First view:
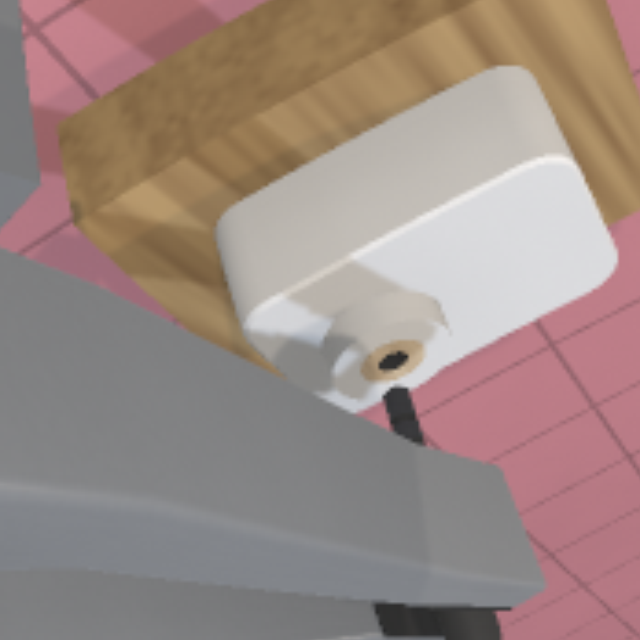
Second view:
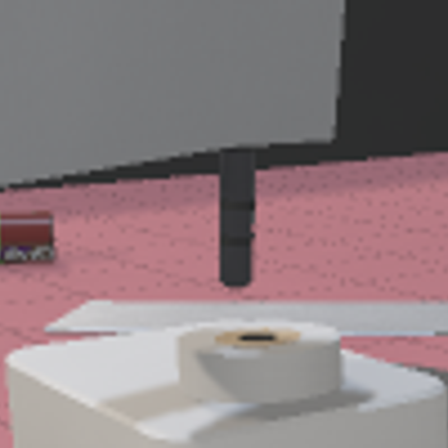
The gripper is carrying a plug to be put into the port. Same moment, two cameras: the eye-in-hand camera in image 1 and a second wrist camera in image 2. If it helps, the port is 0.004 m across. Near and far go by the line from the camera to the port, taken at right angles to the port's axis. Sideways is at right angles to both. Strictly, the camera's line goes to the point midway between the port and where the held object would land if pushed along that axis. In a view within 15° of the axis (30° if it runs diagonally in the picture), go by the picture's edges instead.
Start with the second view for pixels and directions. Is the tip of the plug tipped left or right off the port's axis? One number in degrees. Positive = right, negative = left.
-4
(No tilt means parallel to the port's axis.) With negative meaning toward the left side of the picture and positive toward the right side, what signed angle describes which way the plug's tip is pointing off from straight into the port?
-4°
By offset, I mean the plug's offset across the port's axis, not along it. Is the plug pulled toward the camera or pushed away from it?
pulled
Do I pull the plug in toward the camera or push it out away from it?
Push it out away from the camera, 1.8 mm.
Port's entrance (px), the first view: (393, 361)
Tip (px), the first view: (395, 391)
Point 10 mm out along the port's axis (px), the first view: (418, 424)
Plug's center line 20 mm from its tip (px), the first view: (439, 534)
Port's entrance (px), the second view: (258, 337)
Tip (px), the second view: (235, 285)
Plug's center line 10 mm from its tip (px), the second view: (237, 184)
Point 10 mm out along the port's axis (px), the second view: (251, 238)
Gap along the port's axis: 5.6 mm
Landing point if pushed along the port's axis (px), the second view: (239, 341)
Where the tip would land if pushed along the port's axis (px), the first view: (381, 355)
